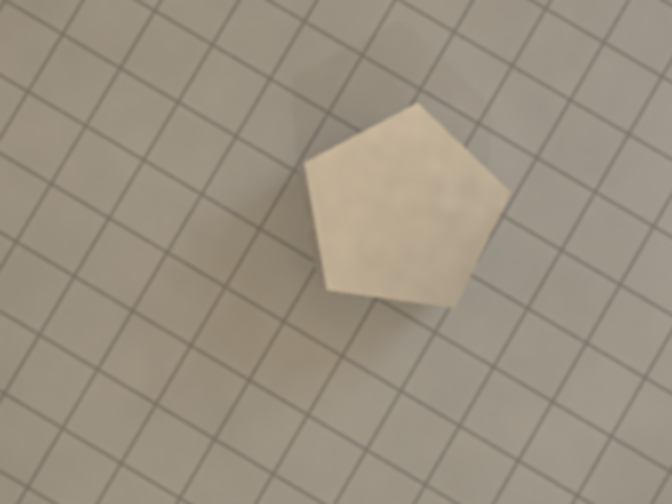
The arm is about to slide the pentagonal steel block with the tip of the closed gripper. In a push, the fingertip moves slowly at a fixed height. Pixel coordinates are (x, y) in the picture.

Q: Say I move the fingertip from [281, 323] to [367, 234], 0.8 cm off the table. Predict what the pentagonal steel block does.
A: It slides along with almost no turn.
